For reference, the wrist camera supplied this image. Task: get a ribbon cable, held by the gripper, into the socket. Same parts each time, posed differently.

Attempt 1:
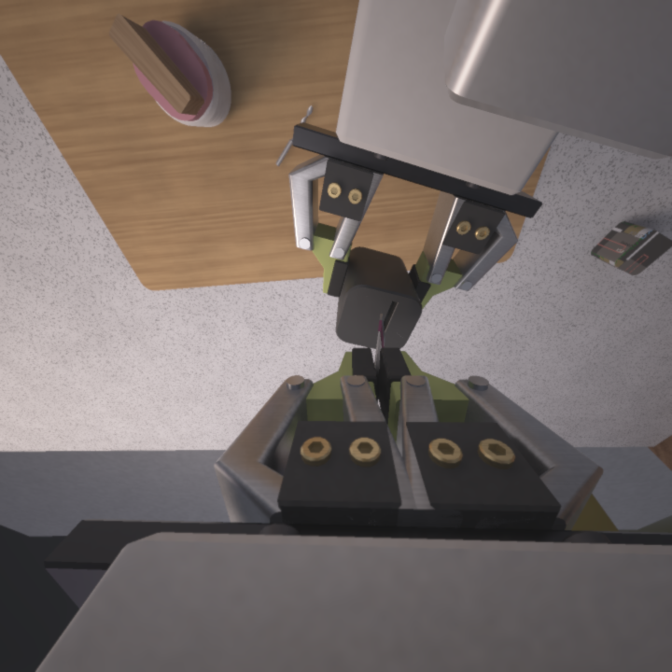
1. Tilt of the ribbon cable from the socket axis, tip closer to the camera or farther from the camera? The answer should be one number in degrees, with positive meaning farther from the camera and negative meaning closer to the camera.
-7
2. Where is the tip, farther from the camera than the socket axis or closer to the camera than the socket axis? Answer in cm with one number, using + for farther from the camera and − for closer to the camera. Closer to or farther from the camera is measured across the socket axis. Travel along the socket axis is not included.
-0.2
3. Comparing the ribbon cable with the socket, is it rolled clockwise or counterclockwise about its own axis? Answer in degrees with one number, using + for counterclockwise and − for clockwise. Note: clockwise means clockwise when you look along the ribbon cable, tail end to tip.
24
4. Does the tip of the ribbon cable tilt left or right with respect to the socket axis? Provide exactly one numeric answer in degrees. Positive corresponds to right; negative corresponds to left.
11
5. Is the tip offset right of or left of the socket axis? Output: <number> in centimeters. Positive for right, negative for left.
-0.3

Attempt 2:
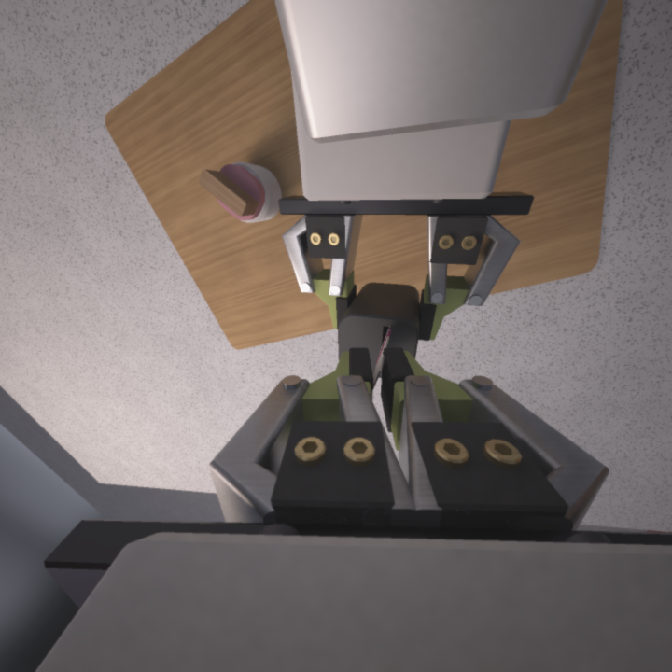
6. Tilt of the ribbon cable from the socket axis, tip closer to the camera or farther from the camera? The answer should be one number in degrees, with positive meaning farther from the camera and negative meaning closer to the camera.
0
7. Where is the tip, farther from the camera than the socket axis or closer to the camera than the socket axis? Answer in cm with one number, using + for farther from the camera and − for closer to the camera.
-0.2
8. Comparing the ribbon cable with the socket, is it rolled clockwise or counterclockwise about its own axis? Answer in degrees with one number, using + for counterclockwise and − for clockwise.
-14
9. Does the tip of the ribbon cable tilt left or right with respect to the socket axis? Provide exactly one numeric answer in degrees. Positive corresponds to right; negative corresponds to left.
0

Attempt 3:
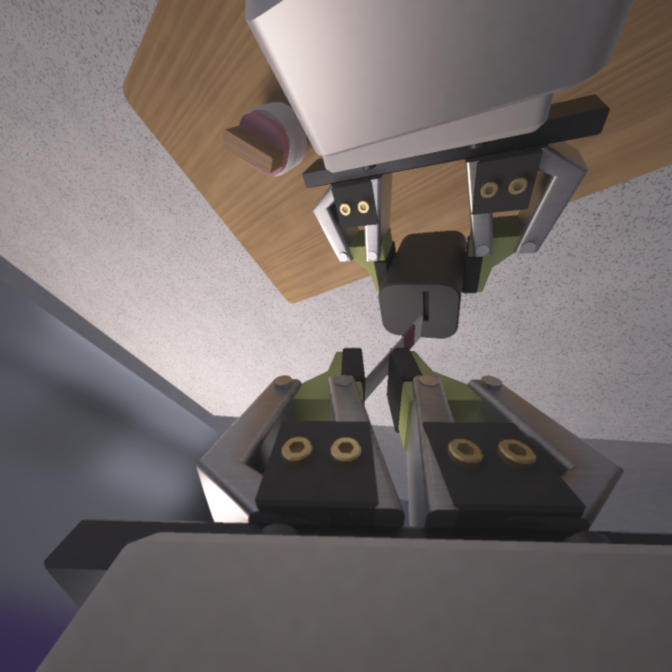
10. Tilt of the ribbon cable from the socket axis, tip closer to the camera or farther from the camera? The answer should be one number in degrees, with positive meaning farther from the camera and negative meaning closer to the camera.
-18
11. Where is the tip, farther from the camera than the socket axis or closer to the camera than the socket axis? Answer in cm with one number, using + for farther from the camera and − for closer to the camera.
-0.6
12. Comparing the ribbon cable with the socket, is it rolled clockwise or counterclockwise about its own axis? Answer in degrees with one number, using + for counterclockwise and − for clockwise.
-10
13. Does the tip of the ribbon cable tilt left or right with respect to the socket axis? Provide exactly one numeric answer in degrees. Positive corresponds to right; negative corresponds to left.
24

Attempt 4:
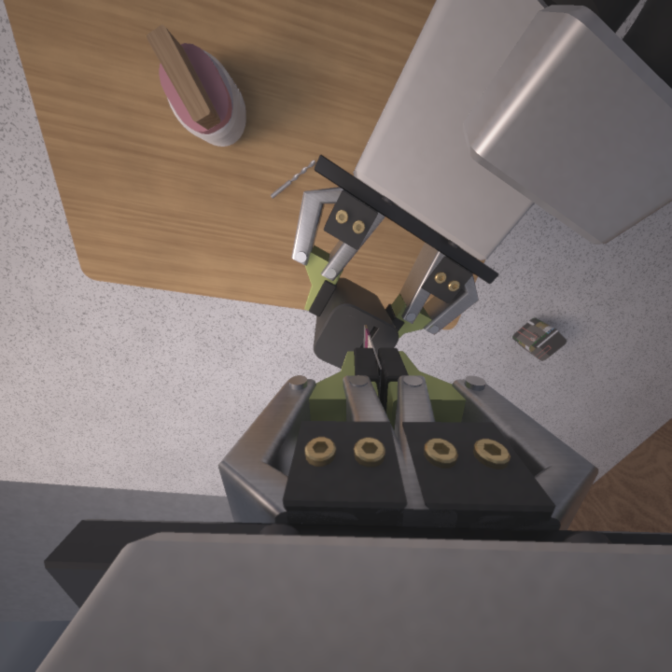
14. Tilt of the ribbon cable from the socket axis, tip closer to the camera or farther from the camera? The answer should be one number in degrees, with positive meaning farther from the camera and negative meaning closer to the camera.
-1
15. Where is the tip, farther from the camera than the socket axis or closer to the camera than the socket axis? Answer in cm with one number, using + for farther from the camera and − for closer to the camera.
-0.4
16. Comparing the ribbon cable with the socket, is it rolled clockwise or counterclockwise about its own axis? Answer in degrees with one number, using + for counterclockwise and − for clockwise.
30
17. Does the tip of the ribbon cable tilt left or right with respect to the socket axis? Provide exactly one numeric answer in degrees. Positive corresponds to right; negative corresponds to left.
-1
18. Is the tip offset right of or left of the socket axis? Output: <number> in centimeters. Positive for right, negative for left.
-0.1

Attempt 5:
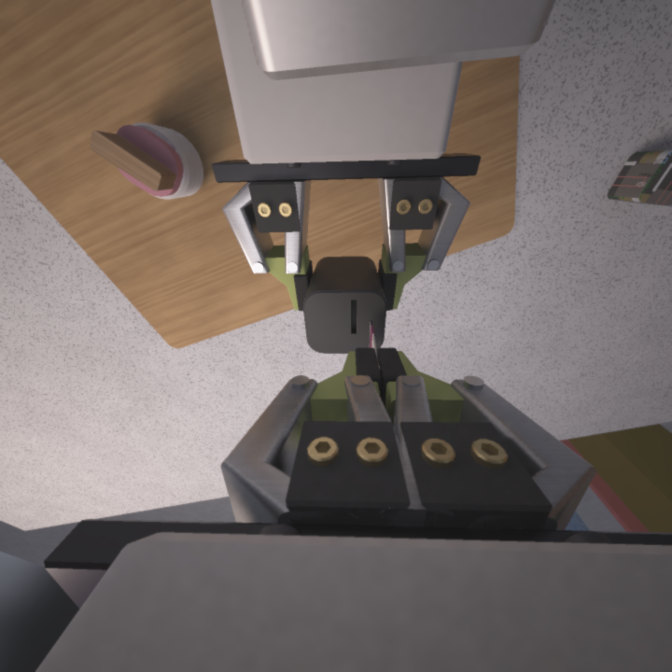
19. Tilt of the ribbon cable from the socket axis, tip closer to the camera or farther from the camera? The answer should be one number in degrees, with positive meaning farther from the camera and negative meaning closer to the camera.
0
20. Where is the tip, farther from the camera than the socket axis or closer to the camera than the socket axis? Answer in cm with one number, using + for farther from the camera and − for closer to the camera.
0.8
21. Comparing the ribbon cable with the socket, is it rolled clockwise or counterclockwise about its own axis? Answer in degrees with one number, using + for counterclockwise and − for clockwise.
0
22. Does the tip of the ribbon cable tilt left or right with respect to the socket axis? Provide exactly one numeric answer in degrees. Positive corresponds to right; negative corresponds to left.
0
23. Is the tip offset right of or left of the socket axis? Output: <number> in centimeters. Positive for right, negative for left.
0.6

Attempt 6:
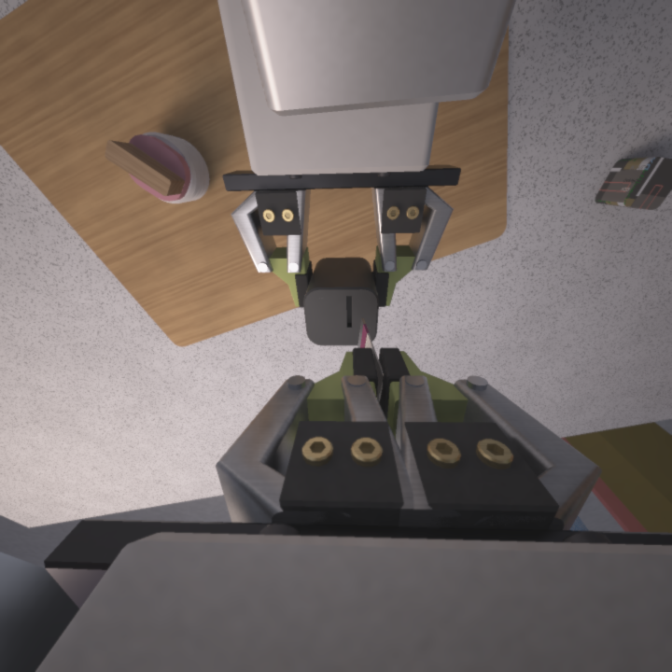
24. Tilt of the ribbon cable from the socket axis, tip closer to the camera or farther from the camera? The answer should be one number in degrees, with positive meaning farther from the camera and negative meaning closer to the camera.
-5
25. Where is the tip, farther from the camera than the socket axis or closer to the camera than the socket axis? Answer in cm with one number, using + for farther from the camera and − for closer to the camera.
0.3
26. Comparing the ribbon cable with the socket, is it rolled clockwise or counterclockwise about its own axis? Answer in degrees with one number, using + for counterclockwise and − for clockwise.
-5
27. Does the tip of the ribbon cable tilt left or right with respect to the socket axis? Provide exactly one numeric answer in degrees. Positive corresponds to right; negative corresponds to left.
-9
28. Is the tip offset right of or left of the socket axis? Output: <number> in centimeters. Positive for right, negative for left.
0.4

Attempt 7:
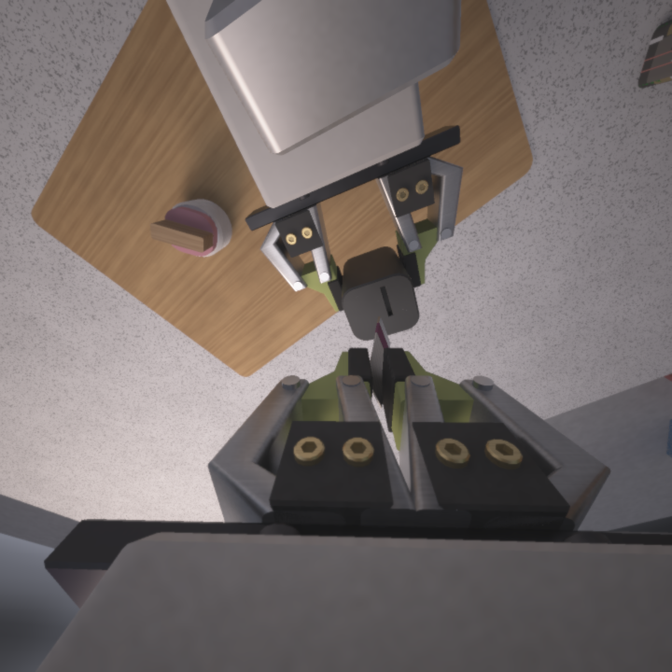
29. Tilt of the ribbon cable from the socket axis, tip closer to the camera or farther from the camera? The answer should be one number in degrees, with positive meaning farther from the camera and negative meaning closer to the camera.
-4
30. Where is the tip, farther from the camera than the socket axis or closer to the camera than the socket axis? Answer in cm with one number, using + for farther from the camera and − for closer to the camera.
0.2
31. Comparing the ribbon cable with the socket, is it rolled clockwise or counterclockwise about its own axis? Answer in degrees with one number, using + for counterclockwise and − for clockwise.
2
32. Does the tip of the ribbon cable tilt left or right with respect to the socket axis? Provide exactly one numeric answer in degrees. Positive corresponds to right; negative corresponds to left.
13
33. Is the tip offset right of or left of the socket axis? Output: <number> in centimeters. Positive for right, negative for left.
-0.4

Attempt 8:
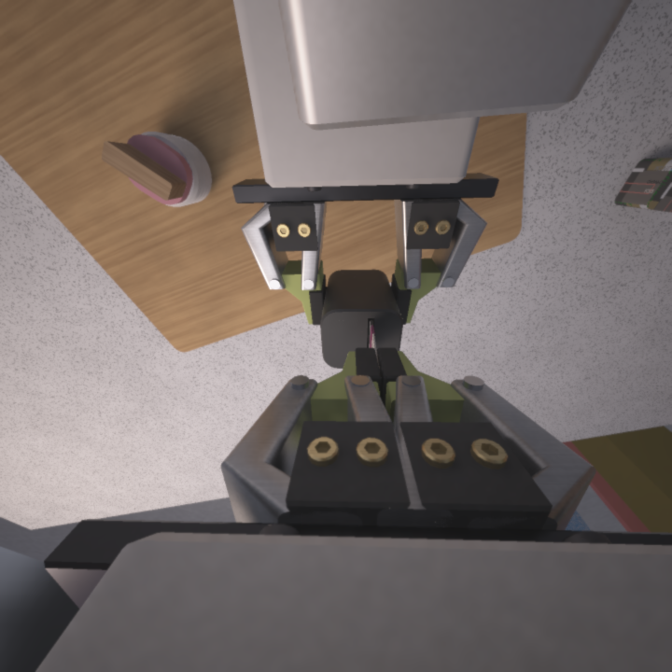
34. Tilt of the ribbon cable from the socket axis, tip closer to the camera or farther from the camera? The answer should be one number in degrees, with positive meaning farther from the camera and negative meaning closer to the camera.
0
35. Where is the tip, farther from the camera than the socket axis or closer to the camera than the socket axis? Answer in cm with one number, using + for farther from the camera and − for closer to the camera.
0.0
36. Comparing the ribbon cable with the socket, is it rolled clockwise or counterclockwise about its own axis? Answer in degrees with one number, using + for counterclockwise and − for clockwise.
0
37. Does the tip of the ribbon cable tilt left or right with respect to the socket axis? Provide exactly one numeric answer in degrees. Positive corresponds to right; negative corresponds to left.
0
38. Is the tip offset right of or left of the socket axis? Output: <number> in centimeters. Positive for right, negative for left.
0.0
